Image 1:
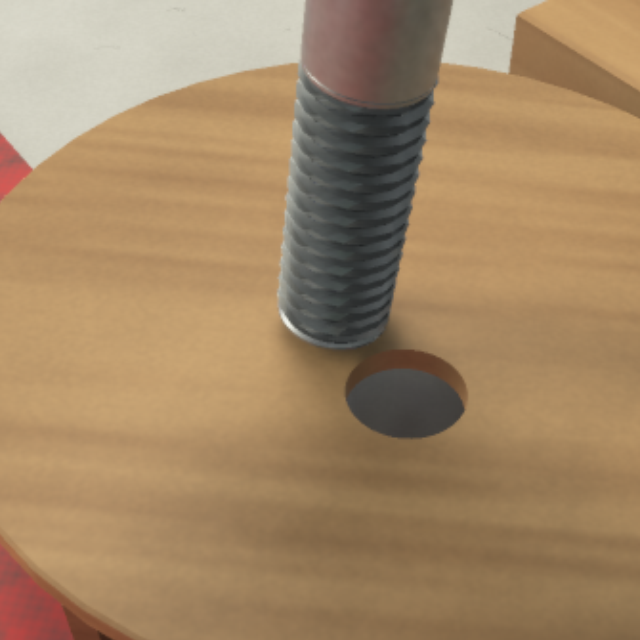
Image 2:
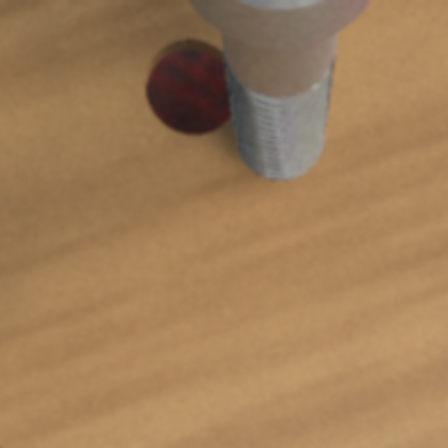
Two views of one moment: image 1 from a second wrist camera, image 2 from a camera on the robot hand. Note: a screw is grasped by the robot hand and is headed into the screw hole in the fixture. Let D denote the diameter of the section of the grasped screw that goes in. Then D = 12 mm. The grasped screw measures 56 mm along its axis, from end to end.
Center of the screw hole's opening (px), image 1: [406, 392]
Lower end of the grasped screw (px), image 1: [333, 312]
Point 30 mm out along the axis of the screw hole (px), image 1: [428, 121]
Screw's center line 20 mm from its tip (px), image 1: [357, 147]
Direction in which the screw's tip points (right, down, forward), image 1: [-0.15, 0.55, 0.82]
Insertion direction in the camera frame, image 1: [-0.05, 0.57, 0.82]
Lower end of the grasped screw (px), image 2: [279, 137]
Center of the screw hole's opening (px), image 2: [192, 87]
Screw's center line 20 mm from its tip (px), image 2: [279, 73]
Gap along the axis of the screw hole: 0.7 mm
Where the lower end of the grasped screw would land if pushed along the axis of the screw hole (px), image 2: [279, 139]
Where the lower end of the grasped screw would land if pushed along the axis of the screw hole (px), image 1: [333, 317]
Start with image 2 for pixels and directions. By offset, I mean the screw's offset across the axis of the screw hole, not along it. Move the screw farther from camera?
Yes
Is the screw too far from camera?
No
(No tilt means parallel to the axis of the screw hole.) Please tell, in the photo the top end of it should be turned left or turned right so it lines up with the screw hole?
right
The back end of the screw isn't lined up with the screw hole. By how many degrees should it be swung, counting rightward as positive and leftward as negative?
+6°
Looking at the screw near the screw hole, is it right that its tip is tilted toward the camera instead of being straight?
No
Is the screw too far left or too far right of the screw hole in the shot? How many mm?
Right, 12.2 mm
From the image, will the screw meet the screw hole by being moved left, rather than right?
Yes
